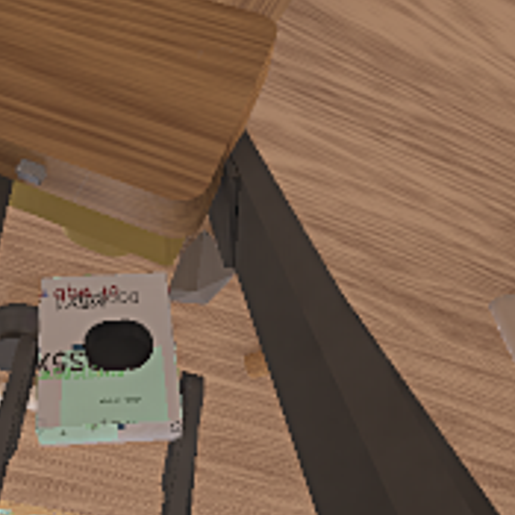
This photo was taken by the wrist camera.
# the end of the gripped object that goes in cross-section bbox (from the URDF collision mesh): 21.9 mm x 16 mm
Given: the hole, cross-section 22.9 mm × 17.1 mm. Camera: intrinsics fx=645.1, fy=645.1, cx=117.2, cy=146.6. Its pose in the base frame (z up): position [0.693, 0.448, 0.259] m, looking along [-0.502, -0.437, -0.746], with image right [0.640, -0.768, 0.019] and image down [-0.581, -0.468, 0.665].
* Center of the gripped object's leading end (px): [104, 225]
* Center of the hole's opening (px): [118, 344]
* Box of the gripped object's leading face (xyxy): [63, 196, 146, 256]
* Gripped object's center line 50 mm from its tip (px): [97, 76]
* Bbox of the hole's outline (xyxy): [83, 319, 153, 370]
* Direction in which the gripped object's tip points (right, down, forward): [0.01, 0.64, 0.77]
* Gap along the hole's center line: 69 mm
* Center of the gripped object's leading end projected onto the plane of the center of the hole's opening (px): [110, 347]
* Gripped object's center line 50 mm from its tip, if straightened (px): [96, 70]

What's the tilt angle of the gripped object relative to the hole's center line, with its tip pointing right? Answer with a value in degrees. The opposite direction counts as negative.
0

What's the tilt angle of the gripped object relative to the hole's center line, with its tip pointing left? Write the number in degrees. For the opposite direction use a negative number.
0

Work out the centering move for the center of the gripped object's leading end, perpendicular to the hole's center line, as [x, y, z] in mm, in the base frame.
[1.7, -1.8, -1.0]

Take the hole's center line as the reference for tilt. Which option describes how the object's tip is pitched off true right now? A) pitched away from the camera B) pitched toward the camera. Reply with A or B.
A

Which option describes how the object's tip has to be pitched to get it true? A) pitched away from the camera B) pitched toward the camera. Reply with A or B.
B

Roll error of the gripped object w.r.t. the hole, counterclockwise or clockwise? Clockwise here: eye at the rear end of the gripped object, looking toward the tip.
Clockwise

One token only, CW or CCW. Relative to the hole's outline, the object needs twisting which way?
CCW

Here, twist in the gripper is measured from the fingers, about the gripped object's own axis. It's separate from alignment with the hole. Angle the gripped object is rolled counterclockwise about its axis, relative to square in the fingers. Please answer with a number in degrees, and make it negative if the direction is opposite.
-27

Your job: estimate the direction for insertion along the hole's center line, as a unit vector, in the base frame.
[-0.75, -0.65, -0.12]

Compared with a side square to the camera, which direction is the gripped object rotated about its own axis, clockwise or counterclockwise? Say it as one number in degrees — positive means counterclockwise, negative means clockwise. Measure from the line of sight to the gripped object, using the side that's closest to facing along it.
-27
